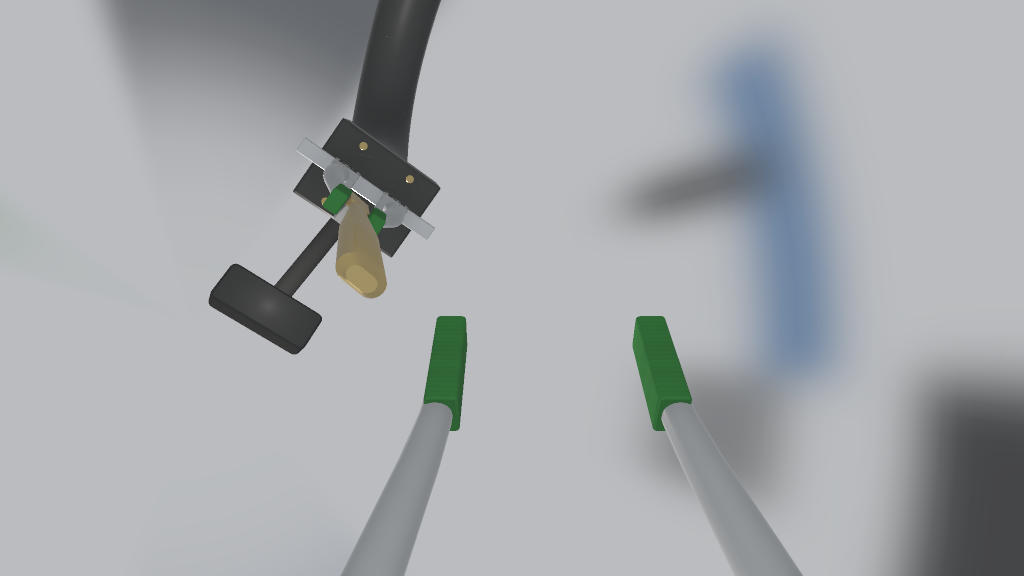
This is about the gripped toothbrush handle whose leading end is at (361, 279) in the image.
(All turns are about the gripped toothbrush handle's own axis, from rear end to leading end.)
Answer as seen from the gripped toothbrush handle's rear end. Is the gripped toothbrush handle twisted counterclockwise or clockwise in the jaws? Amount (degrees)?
8 deg counterclockwise
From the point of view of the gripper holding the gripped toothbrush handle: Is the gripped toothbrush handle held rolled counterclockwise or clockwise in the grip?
Counterclockwise
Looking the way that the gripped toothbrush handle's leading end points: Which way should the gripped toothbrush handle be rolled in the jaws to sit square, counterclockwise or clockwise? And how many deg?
8 deg clockwise
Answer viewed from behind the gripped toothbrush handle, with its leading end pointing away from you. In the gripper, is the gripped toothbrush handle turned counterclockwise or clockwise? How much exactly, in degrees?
8 deg counterclockwise
